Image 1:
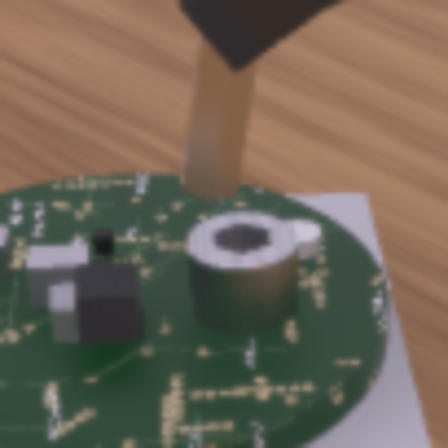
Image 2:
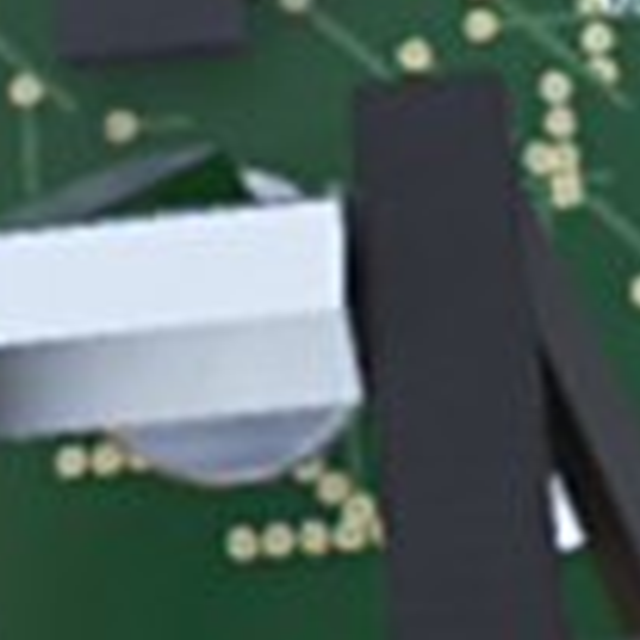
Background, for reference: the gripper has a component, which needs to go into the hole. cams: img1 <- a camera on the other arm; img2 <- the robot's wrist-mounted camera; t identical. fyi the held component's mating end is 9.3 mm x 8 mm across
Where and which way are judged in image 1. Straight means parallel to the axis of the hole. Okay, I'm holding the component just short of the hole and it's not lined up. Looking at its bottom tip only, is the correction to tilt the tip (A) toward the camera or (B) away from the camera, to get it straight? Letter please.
A
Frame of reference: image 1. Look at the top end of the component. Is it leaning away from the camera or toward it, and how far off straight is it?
Toward the camera, 5 degrees
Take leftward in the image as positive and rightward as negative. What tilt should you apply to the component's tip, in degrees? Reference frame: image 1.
-10°
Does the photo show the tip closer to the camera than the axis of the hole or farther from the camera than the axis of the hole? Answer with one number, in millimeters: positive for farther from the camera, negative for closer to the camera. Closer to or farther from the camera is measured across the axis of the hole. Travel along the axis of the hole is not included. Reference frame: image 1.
-1
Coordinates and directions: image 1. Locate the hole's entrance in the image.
(242, 238)
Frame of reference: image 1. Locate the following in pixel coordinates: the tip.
(208, 187)
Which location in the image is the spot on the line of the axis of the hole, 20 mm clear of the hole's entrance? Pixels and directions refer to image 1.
(236, 118)
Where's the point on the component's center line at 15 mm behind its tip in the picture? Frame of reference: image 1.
(221, 99)
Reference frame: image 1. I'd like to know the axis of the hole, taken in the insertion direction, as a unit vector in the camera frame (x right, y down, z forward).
[-0.06, 0.81, 0.58]
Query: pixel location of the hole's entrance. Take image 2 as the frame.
(218, 323)
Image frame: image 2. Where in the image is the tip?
(188, 227)
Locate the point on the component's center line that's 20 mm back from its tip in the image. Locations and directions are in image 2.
(114, 271)
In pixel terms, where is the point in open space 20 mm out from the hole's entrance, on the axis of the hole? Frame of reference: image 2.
(182, 304)
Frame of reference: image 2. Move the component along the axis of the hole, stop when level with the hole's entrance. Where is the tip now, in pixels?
(204, 239)
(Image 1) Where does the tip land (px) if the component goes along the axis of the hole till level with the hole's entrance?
(211, 240)
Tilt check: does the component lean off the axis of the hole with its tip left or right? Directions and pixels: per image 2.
Right
